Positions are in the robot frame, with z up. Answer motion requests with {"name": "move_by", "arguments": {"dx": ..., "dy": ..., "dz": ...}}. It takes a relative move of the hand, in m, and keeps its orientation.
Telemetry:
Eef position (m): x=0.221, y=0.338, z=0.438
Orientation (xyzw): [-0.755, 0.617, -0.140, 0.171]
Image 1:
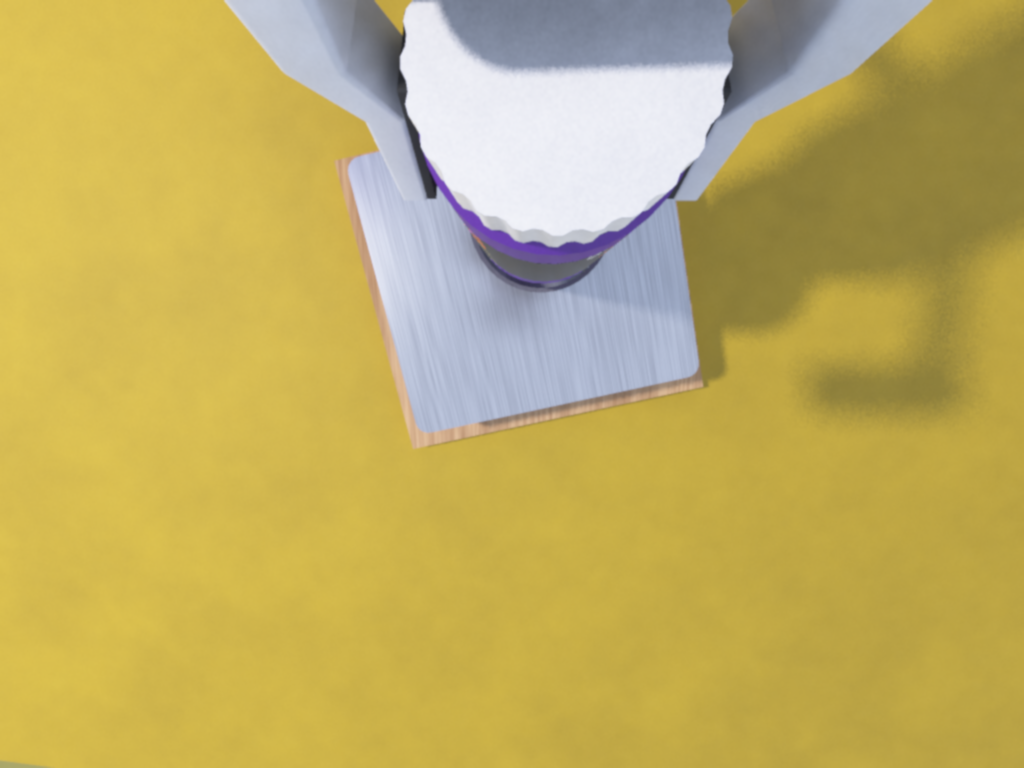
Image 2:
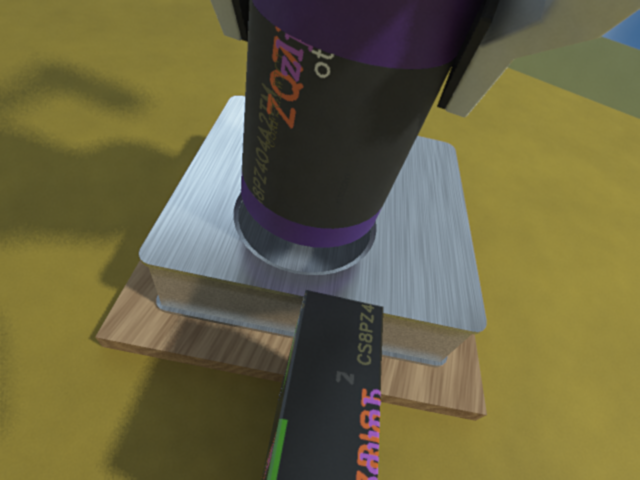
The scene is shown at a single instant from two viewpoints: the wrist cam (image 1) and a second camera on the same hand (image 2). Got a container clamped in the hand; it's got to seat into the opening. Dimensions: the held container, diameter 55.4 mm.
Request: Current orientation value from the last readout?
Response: [-0.755, 0.617, -0.140, 0.171]

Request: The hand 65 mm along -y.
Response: {"name": "move_by", "arguments": {"dx": 0.000, "dy": -0.065, "dz": 0.000}}
